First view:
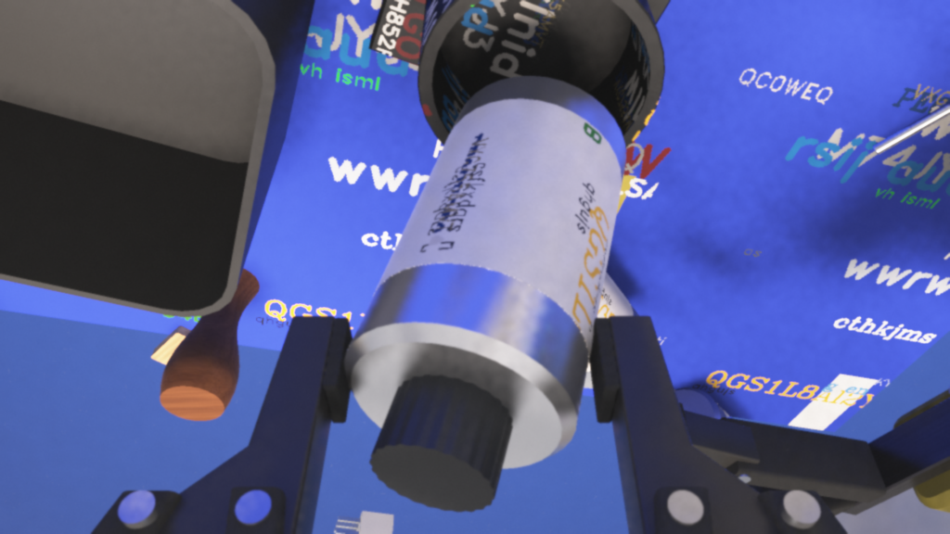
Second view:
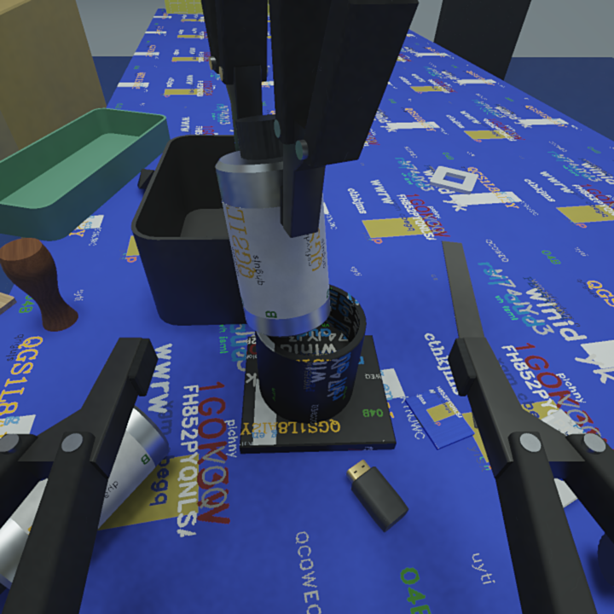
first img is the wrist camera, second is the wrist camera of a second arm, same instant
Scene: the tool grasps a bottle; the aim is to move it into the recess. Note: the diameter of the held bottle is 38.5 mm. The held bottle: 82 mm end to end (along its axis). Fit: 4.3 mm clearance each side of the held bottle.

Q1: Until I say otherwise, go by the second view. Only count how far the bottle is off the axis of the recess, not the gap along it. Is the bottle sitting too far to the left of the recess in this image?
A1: Yes
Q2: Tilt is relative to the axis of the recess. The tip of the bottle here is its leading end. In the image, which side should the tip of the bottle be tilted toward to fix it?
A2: Left
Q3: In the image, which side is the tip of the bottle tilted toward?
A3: Right
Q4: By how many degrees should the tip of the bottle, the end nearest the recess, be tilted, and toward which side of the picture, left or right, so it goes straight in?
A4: 7.3° to the left
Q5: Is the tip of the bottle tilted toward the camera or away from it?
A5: toward
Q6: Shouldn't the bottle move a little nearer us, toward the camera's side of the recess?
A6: No
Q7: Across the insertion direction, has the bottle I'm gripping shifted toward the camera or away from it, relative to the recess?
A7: It has shifted toward the camera.
